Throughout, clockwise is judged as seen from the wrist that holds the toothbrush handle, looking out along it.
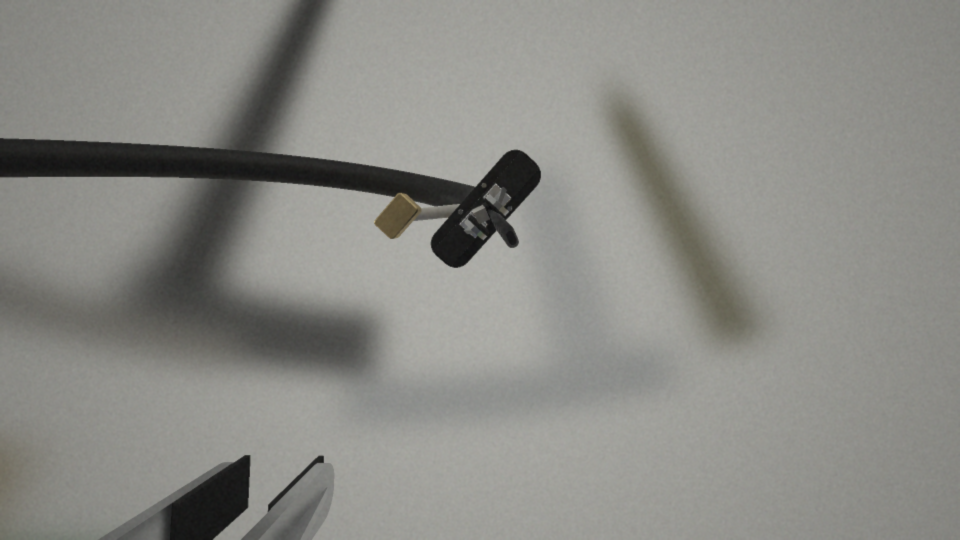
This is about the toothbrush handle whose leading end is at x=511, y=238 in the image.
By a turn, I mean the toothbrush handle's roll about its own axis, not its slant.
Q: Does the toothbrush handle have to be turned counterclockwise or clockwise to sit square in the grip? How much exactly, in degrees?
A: Clockwise, 24°
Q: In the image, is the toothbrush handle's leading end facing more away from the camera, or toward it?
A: Toward
